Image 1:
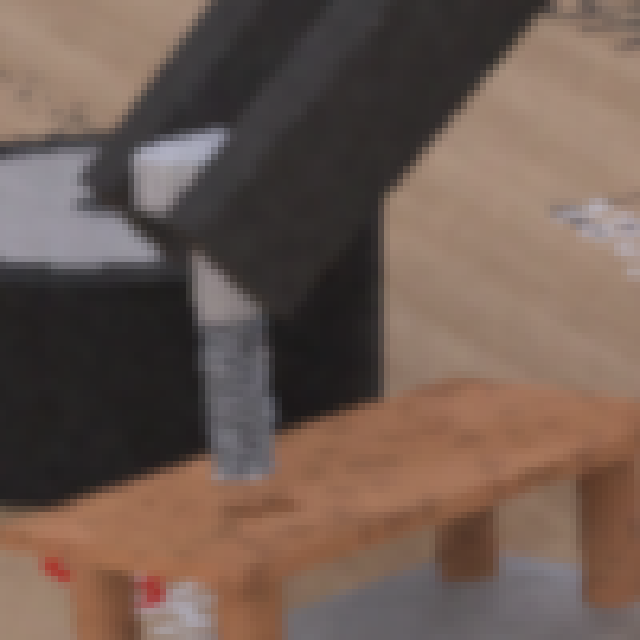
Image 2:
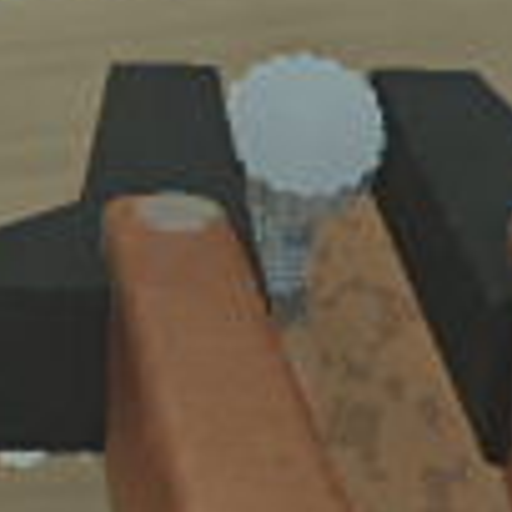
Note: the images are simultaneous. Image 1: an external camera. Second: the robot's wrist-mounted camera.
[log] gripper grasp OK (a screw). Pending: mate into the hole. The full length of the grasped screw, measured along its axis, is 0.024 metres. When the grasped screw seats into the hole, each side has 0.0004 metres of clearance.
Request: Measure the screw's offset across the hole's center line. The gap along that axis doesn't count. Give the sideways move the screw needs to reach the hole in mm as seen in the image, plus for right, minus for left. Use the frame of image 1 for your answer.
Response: +1 mm
